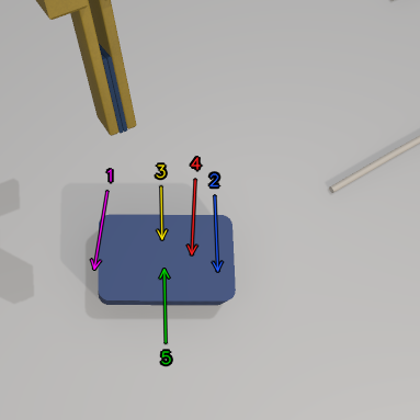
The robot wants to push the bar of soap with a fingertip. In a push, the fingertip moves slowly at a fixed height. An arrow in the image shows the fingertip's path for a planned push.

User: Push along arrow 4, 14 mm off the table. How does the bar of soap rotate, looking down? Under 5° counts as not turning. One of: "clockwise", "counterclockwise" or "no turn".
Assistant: clockwise
